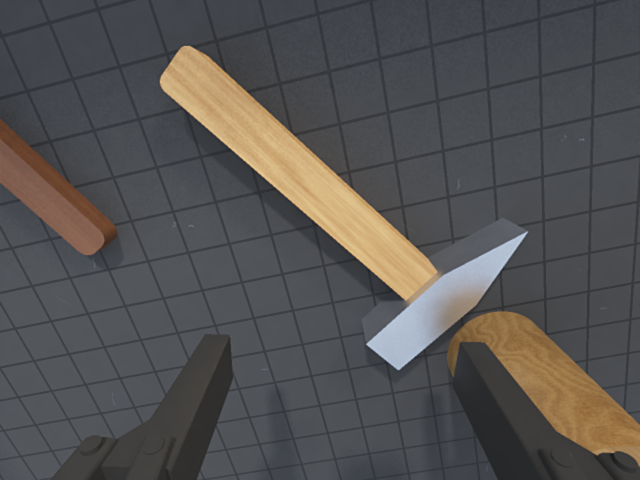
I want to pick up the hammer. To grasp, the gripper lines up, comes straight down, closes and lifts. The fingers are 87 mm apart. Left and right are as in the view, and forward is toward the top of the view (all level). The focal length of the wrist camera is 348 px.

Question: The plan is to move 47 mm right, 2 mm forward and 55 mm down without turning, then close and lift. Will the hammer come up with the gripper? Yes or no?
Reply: Yes

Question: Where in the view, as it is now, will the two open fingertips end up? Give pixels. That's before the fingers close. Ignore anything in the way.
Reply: (345, 289) and (508, 294)

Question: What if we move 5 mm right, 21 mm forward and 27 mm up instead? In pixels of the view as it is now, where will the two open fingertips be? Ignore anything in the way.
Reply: (219, 359) and (515, 368)

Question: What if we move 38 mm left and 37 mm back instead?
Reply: (148, 429) and (353, 436)

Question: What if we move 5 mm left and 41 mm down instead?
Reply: (242, 304) and (415, 309)

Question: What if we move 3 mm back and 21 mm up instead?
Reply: (216, 404) and (476, 412)

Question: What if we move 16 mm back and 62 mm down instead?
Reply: (261, 311) and (413, 315)

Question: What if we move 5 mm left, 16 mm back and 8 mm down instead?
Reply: (226, 377) and (431, 383)

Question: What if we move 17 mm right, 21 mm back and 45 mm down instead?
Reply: (287, 337) and (452, 342)
